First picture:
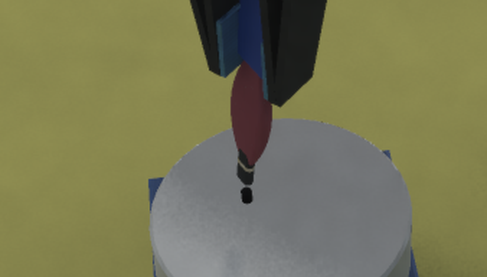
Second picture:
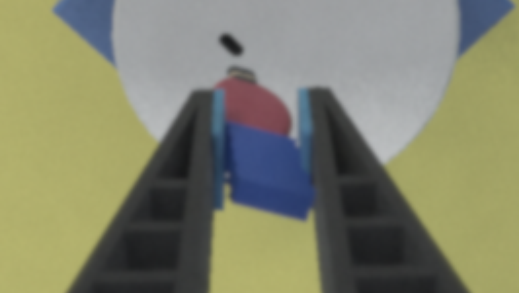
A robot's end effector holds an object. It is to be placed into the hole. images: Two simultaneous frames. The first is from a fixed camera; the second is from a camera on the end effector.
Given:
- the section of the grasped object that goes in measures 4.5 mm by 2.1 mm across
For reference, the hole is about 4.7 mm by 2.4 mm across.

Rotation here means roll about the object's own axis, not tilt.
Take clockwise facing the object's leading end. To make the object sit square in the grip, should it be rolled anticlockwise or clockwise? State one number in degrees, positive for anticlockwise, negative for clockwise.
-18
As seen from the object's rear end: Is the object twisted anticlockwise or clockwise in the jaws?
clockwise
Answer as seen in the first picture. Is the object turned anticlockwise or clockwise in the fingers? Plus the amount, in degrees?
clockwise, 18 deg
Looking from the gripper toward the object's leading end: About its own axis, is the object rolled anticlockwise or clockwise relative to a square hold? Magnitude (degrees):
clockwise, 18 deg
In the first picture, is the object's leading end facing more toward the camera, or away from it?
away
